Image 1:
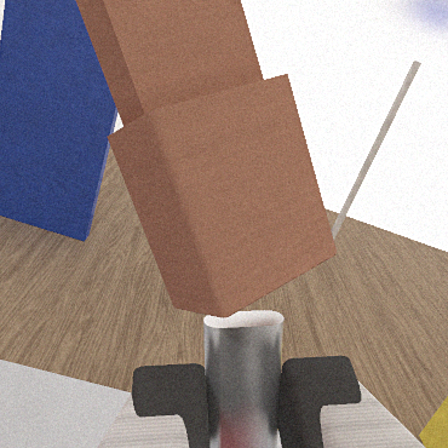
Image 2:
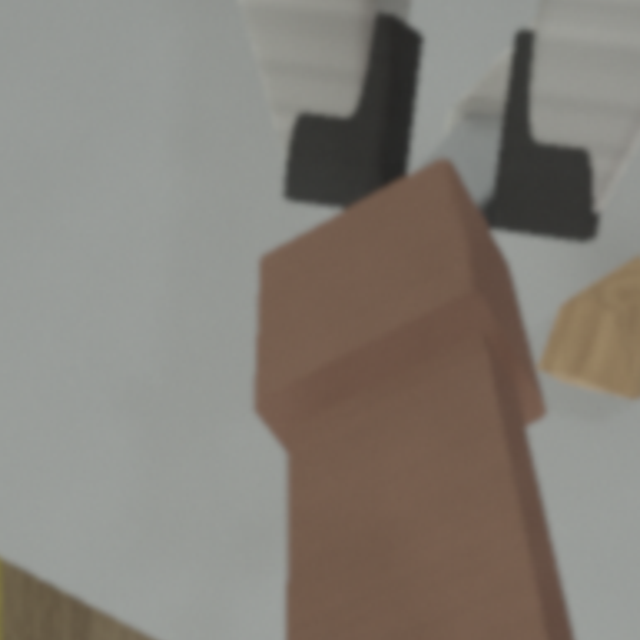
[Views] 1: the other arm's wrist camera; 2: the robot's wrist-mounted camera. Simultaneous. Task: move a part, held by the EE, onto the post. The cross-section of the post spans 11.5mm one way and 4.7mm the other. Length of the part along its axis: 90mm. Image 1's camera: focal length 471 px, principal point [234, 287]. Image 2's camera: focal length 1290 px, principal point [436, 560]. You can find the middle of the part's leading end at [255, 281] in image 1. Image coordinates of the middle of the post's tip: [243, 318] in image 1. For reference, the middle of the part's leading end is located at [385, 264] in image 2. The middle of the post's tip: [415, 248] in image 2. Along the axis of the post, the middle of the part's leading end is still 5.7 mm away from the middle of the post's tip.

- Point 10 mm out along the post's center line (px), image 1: [244, 252]
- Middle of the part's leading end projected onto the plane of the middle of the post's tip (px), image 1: [254, 318]
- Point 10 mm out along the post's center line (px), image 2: [390, 281]

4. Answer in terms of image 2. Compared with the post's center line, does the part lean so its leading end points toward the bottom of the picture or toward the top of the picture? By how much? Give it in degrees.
Up, 10°

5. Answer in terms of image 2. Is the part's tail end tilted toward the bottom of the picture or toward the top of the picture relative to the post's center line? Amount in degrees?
Down, 10°

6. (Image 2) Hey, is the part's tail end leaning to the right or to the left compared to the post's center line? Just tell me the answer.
Right

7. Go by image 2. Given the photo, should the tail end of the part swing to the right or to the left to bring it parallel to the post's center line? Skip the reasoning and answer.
Left
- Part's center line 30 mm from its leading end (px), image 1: [179, 52]

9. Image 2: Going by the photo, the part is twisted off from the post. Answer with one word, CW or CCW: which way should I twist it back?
CW
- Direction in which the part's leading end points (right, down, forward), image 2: [-0.08, -0.66, 0.75]
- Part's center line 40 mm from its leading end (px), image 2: [416, 540]
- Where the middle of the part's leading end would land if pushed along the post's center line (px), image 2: [400, 245]
